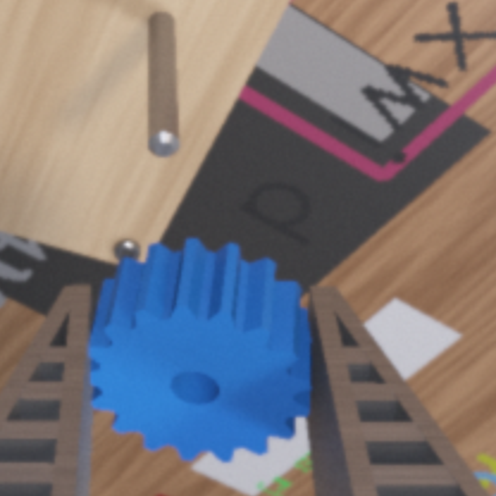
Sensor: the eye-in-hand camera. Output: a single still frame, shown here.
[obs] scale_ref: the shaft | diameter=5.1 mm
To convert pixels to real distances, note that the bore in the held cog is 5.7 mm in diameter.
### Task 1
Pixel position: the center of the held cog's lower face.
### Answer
(204, 318)

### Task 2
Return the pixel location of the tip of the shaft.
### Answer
(163, 149)

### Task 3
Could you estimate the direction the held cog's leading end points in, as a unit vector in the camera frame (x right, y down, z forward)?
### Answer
[0.16, -0.52, 0.84]

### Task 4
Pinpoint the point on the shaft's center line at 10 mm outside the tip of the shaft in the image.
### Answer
(164, 193)

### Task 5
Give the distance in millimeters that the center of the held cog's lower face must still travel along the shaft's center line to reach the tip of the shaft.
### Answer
37.7 mm

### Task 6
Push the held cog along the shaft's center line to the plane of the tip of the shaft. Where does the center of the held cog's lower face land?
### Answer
(194, 125)

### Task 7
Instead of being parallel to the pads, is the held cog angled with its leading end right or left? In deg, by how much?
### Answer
8.3° right

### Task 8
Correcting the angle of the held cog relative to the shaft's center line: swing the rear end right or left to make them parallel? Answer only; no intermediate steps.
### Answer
right

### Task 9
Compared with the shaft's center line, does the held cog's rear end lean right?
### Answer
no

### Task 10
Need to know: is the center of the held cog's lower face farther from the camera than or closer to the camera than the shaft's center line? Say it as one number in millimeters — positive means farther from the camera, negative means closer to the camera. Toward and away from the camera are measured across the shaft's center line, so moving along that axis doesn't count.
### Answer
-4.5

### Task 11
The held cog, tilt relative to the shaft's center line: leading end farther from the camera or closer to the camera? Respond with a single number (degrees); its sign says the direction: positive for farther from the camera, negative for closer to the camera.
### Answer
1.1
